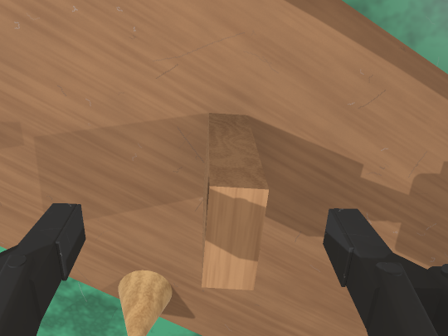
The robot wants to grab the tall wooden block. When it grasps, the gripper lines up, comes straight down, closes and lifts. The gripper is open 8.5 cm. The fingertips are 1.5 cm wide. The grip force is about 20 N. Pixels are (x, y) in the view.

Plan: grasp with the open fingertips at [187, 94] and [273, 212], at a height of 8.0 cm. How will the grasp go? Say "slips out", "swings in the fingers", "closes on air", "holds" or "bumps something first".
slips out
